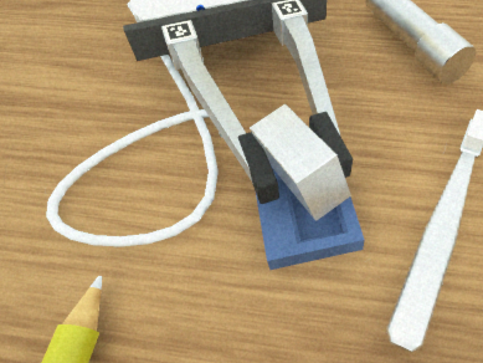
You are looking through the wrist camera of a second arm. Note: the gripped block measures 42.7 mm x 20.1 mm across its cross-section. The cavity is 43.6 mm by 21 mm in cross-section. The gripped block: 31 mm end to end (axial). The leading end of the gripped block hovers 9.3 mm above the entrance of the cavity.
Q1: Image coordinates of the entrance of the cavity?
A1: [312, 196]
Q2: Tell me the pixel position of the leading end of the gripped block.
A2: [309, 181]
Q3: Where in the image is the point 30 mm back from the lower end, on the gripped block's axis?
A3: [290, 141]
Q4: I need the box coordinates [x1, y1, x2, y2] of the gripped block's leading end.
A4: [273, 147, 349, 220]
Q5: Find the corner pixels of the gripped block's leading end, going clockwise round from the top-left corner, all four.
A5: [273, 167], [303, 147], [349, 196], [316, 220]
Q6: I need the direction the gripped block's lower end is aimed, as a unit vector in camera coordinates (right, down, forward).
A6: [0.25, 0.55, 0.80]
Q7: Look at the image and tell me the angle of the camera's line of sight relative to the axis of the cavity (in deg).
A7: 33 deg
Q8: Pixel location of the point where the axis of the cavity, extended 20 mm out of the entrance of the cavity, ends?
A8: [310, 173]
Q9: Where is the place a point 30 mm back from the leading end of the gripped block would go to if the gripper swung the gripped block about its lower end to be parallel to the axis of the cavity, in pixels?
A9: [306, 141]
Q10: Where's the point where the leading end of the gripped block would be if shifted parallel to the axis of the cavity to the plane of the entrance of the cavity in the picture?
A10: [310, 191]
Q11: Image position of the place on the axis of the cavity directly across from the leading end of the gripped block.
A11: [311, 186]
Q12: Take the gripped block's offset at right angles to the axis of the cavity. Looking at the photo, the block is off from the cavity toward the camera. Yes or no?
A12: No
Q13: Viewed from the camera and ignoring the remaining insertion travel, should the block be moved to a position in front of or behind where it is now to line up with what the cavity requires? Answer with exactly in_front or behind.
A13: in_front
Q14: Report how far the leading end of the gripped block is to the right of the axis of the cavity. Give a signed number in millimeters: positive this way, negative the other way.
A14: -0.7
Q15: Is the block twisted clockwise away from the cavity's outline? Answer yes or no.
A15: No
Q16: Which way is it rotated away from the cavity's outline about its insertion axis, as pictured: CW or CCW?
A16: CCW
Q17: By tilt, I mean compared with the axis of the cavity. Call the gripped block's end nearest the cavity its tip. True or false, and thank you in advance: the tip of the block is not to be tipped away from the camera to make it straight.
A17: False
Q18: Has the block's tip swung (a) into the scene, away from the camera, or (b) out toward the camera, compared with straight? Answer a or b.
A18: b
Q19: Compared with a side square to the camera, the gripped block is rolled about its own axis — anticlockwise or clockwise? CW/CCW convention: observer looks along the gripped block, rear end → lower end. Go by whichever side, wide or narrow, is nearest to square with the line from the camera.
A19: Anticlockwise
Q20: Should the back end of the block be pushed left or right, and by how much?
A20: Right, 13°
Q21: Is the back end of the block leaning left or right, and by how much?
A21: Left, 13°
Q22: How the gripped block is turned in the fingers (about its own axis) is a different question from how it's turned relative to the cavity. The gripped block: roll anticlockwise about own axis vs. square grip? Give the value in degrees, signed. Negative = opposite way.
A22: 11
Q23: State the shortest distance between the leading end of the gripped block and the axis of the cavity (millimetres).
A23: 3.2 mm
